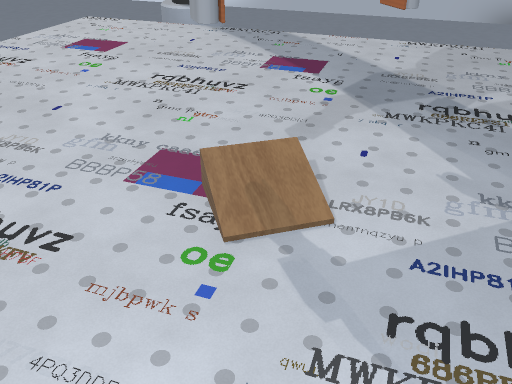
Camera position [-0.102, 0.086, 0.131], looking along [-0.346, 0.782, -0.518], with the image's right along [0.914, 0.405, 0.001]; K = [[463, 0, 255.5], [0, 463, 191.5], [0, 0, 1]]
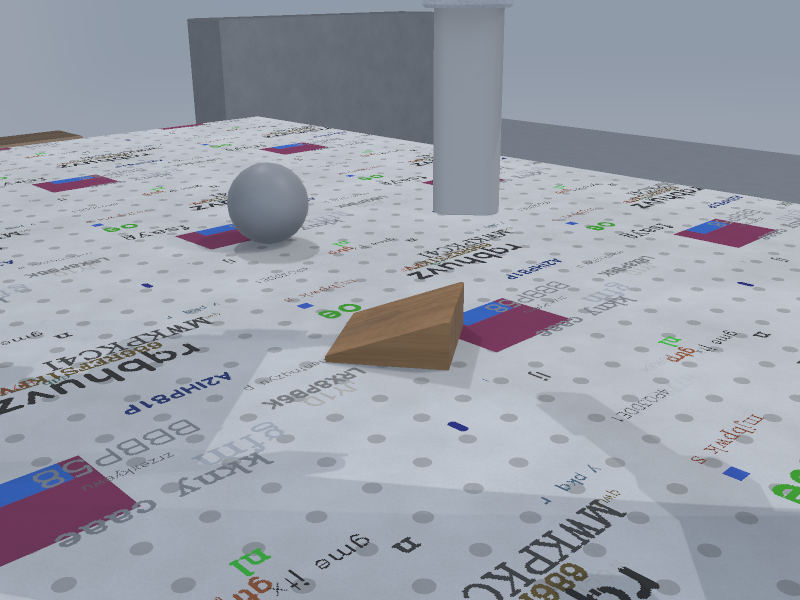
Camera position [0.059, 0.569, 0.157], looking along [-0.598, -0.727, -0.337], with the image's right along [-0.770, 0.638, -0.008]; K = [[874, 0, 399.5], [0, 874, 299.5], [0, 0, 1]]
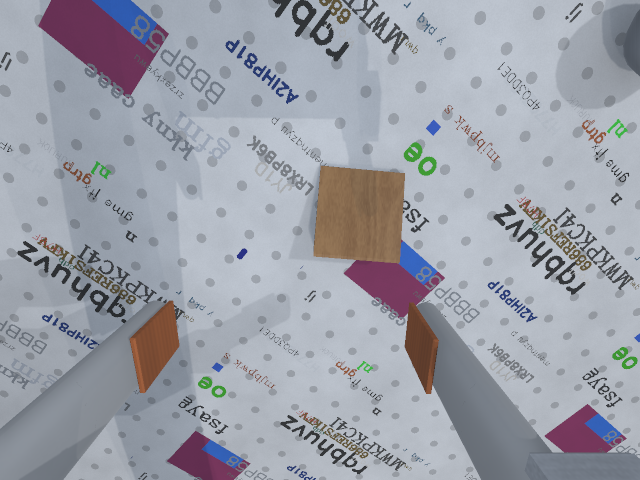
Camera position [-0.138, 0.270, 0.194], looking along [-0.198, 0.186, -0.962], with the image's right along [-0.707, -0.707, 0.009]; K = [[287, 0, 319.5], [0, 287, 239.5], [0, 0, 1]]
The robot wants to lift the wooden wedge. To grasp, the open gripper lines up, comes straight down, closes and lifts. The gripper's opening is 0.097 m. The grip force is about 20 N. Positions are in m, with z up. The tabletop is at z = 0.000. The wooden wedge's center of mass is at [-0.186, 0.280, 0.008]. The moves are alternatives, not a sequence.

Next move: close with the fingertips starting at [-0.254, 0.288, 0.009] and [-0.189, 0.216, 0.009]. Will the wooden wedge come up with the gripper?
No.

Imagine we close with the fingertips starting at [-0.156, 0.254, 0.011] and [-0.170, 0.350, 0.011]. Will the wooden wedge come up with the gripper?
No.
